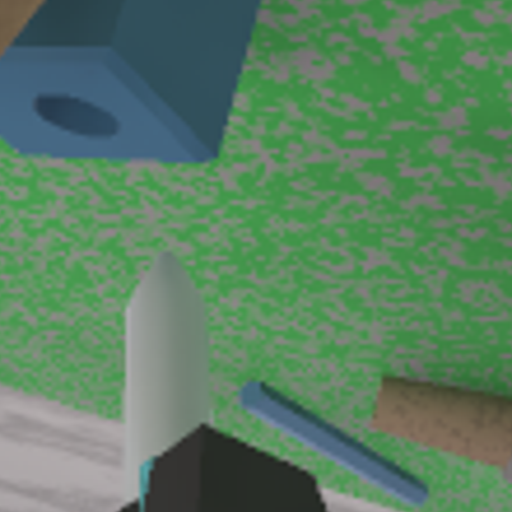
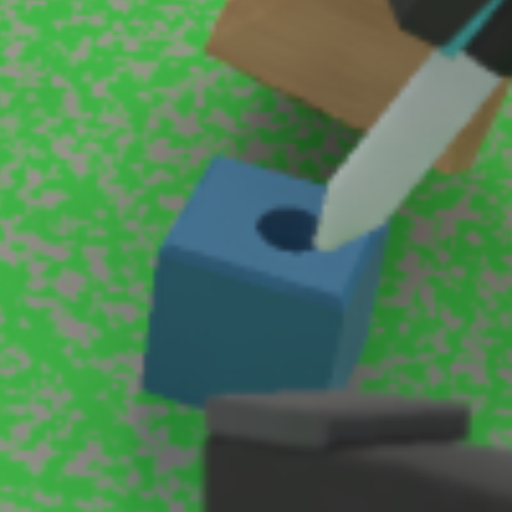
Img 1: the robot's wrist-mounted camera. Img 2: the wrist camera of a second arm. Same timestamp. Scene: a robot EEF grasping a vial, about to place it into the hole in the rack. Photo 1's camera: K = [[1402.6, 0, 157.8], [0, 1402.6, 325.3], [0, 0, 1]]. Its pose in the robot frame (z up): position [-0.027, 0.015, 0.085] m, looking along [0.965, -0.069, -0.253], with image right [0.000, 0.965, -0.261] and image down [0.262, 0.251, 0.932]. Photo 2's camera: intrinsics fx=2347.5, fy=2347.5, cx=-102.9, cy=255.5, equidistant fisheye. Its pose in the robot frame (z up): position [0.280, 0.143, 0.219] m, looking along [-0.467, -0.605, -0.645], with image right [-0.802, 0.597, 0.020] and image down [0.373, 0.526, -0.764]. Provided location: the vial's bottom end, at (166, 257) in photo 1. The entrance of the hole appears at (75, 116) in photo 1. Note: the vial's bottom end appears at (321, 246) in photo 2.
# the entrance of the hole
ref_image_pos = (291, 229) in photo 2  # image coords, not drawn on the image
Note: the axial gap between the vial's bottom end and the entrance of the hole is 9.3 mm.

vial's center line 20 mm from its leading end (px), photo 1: (167, 415)
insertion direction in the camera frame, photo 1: [0.26, -0.93, 0.25]
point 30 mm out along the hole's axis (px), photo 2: (322, 35)
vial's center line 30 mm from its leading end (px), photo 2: (470, 61)
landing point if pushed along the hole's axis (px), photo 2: (310, 304)
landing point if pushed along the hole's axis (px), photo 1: (189, 175)

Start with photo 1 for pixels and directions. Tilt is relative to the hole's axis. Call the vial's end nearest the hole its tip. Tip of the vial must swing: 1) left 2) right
2

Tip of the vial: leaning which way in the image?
Left

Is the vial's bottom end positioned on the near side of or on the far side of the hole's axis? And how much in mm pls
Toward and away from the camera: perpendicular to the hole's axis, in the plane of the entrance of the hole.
far side, 7 mm

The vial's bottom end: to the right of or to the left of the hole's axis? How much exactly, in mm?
right, 13 mm

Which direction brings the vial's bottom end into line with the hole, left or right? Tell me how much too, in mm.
left, 13 mm

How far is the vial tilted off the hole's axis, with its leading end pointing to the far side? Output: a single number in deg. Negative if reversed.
27

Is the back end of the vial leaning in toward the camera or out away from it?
toward
